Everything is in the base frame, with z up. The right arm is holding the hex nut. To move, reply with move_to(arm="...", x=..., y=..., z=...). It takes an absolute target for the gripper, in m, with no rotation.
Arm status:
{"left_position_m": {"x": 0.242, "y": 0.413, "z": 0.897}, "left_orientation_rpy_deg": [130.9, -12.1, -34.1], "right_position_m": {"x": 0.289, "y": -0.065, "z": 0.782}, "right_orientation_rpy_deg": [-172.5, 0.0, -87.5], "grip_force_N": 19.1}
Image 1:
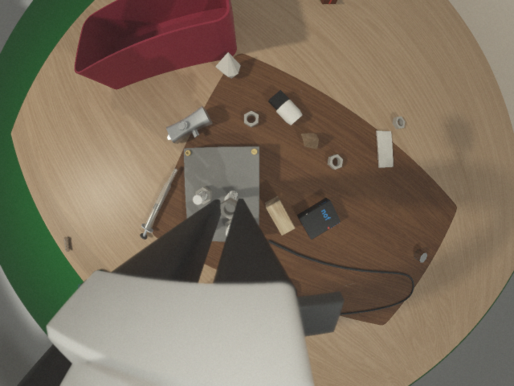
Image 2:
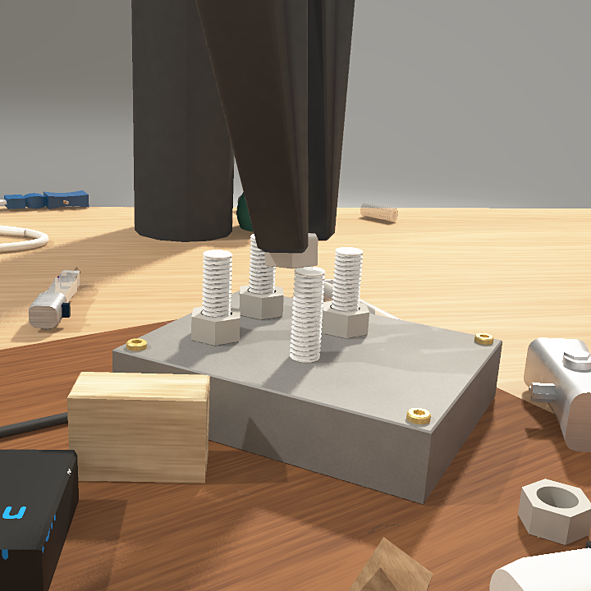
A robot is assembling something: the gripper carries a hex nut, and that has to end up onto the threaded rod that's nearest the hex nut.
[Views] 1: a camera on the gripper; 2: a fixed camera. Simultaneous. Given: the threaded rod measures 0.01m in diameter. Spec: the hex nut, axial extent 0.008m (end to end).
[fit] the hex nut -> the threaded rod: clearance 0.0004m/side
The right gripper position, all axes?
{"x": 0.289, "y": -0.065, "z": 0.782}
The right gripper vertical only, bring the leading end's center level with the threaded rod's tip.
move_to(arm="right", x=0.289, y=-0.065, z=0.780)
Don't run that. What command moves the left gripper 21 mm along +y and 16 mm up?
move_to(arm="left", x=0.242, y=0.434, z=0.913)
